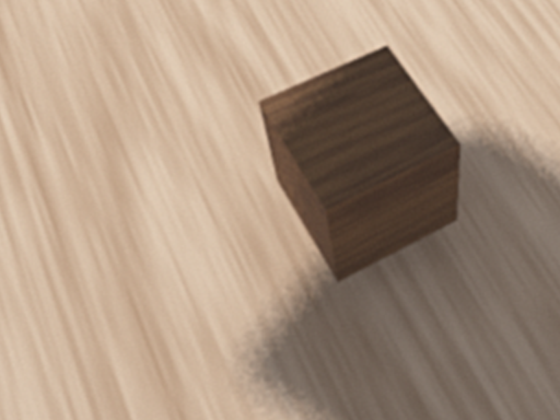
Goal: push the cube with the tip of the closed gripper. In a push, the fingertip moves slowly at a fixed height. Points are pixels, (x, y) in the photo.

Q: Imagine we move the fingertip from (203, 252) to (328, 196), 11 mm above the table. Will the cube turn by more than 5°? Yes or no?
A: No

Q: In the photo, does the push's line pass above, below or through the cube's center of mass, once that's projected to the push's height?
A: Through it

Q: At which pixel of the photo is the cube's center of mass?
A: (362, 163)

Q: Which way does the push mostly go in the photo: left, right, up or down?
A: right
